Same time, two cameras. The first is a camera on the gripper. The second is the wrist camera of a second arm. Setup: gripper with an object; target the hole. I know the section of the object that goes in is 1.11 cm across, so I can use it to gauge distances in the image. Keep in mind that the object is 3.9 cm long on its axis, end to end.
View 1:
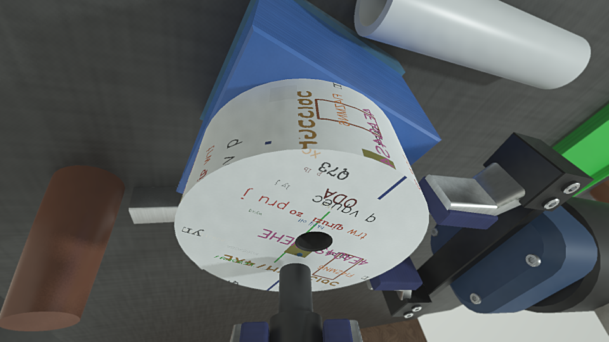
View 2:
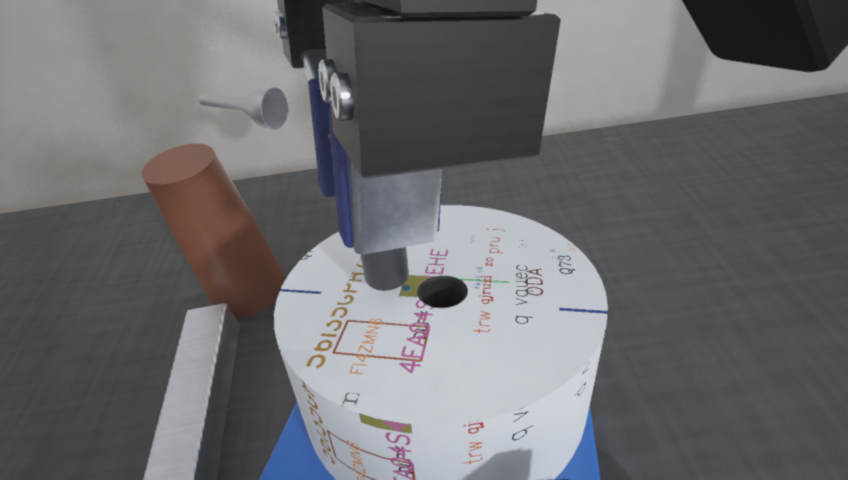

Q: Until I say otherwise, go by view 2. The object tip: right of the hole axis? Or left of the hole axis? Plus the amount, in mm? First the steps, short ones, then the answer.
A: Tip at (387,277), hole at (442,291)
Gap along the axis ≈ 3.9 mm
Pushed straight in, it lands at (388,289)
Its miss has a component of 53.2 px left
Scale that way ≈ 3.97 px/mm
Offset = 53.2 / 3.97 = 13.4 mm
Answer: Left, 13.4 mm

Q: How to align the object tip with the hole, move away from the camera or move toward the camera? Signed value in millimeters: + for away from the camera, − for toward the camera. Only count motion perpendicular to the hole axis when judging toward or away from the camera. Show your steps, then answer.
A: View 2: tip at (387,277), hole at (442,291)
View 1: tip at (295,270), hole at (313,242)
Let g be the gap along the axis, d the offset away from view 2's camera, and s the offset to the right in view 2
s ≈ -13.4 mm
In view 2 it looks 4.2 mm out along the axis: 0.77 g + 0.64 d + 0.05 s = 4.2
In view 1 it looks -7.4 mm across the axis (right is positive): -0.93 d + 0.36 s = -7.4
Solving: g = 4.0 mm, d = 2.8 mm
Answer: -2.8

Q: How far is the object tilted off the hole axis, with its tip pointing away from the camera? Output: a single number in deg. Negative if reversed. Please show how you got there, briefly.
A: If it were straight, the object would be seen about 53° from end-on
It's seen about 53° from end-on
Its back end leans 53 - 53 = 0°
Answer: 0
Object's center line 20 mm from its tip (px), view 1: (296,332)
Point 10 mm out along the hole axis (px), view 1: (315,270)
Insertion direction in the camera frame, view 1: [-0.04, -0.70, 0.71]
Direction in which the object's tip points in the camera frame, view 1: [-0.04, -0.70, 0.71]
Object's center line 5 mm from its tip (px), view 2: (384,260)
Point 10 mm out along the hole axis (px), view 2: (440,258)
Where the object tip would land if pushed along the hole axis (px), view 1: (294,260)
